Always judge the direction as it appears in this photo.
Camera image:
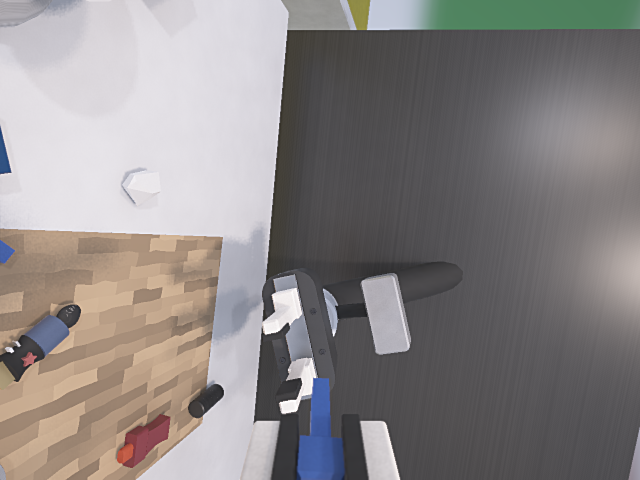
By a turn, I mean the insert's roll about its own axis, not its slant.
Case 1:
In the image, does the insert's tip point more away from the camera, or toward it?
away
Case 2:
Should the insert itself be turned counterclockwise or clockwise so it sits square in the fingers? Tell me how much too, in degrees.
counterclockwise, 4°
